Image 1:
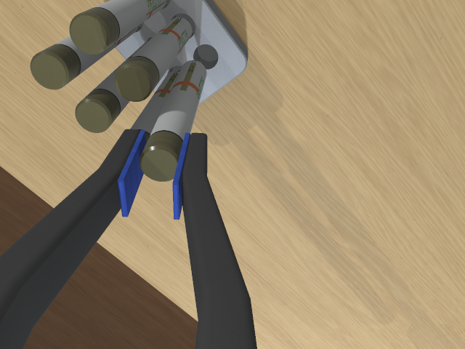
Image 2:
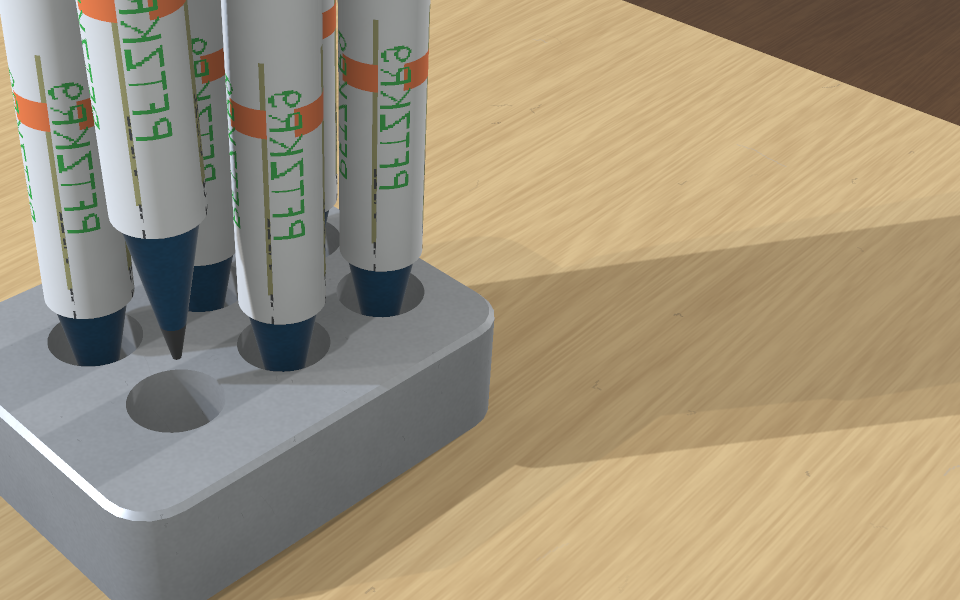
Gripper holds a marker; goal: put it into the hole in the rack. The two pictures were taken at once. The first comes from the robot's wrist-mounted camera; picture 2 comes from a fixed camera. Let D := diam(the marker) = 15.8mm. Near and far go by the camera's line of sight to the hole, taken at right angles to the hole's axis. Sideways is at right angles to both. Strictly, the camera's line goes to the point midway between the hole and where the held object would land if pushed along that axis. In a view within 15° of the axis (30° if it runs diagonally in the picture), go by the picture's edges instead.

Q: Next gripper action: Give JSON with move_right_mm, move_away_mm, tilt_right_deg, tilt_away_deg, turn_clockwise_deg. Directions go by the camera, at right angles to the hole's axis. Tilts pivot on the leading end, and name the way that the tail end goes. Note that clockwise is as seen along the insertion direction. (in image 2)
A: {"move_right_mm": -0.8, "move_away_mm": -3.7, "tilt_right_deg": 1, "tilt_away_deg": 2, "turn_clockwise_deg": 0}
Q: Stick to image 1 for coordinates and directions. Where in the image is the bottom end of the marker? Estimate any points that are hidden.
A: [198, 58]
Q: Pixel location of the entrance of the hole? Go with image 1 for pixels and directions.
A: [205, 57]
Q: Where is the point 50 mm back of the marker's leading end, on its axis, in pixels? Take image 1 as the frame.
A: [189, 83]
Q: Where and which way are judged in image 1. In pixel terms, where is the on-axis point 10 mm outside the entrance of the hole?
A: [203, 60]
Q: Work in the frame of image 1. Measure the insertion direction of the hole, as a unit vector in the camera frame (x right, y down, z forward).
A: [0.06, -0.50, 0.86]
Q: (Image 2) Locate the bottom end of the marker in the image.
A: [177, 356]
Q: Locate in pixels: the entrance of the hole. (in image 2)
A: [176, 400]
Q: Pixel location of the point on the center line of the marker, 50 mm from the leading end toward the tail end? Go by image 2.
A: [145, 107]
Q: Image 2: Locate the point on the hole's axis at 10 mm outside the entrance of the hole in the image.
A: [171, 355]
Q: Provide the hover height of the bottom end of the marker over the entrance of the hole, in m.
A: 0.0067 m
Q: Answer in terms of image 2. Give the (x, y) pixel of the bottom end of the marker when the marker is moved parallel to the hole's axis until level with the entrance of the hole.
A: [179, 386]
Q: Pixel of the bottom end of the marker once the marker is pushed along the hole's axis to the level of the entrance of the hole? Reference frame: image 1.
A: [200, 56]
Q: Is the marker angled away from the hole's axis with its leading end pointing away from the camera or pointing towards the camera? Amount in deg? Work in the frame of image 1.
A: 0°
